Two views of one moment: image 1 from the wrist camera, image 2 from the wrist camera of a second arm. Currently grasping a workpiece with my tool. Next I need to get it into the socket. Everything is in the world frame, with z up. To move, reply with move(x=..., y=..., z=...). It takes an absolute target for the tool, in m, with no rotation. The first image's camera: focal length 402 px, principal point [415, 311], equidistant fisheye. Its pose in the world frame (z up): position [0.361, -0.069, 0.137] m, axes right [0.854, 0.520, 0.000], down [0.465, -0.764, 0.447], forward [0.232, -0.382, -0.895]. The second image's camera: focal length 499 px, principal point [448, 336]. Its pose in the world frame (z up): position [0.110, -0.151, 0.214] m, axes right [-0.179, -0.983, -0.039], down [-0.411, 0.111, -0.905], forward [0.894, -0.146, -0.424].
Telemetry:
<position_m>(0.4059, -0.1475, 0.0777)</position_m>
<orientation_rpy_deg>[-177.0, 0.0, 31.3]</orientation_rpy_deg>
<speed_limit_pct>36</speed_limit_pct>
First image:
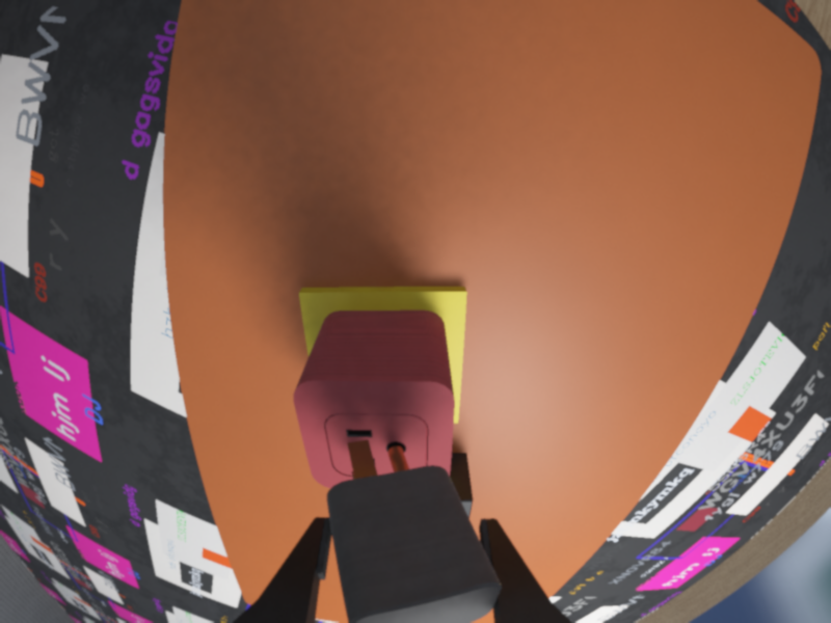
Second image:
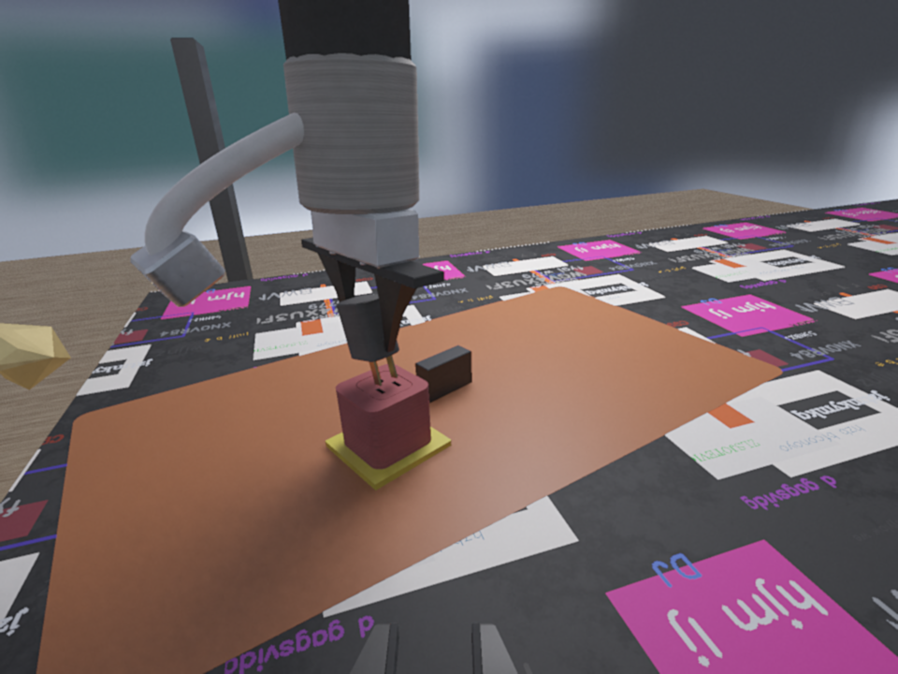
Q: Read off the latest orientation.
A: [-177.0, 0.0, 31.3]
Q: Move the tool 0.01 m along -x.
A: move(x=0.3959, y=-0.1475, z=0.0777)
